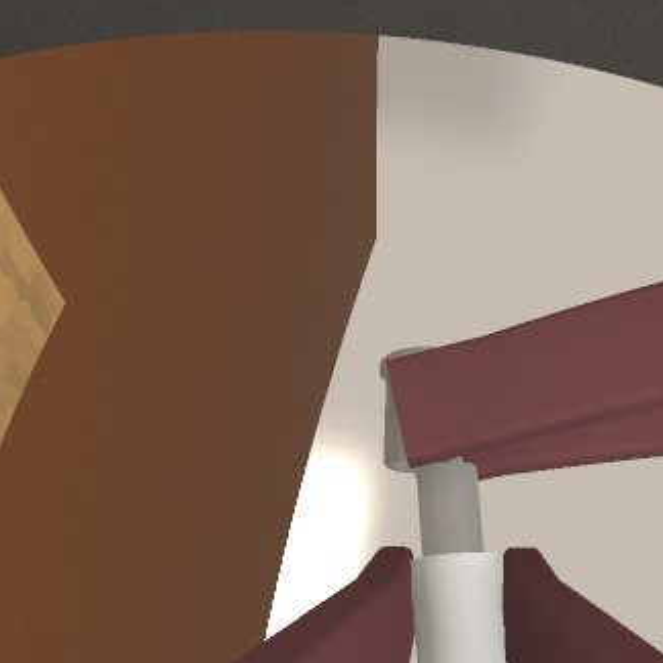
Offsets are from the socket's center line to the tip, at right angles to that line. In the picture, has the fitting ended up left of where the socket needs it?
No

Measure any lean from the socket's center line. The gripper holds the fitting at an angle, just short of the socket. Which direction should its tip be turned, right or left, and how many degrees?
Right, 4.8 degrees
